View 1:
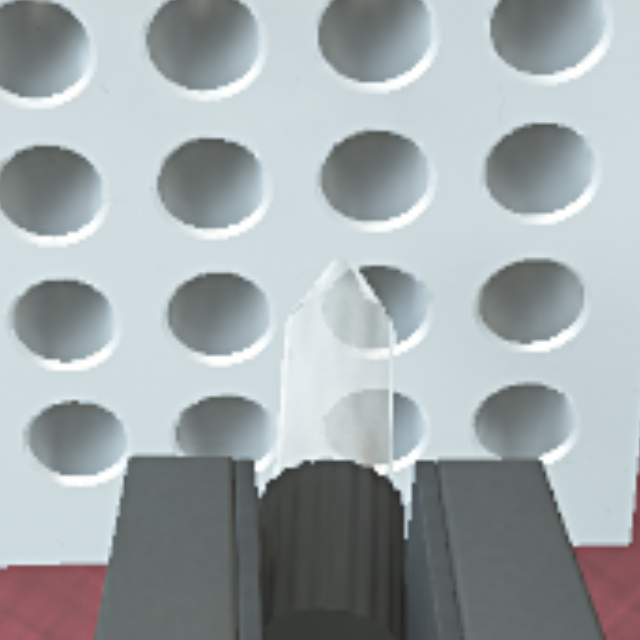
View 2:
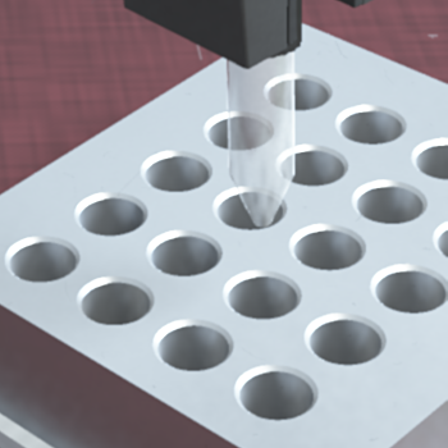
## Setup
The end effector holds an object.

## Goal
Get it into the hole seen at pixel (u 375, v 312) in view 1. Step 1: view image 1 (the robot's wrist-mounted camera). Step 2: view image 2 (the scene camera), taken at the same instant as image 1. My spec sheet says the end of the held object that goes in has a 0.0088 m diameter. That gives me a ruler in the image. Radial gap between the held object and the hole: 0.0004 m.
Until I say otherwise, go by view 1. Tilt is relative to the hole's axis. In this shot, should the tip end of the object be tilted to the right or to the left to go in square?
It should be tilted to the left.
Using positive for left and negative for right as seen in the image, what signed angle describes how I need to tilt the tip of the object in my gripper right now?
6°
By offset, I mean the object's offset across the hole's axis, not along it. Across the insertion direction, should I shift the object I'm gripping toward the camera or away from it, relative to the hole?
I should shift it away from the camera.
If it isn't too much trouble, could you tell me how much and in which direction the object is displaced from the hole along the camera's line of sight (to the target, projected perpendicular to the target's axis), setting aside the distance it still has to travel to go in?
11.6 mm toward the camera
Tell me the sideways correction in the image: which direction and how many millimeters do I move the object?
Right, 2.4 mm
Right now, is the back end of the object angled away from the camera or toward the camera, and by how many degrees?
Away from the camera, 5 degrees
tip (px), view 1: [342, 268]
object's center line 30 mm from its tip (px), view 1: [331, 536]
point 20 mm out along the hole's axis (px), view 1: [393, 455]
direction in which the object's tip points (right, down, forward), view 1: [0.09, -0.66, 0.74]
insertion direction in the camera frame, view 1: [0.01, -0.58, 0.81]
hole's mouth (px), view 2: [184, 253]
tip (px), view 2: [262, 223]
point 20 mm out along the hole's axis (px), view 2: [182, 136]
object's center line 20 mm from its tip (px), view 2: [260, 91]
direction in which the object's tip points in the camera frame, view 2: [0.07, 0.90, 0.44]
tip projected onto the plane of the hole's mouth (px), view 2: [262, 274]
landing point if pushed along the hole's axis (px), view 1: [336, 210]
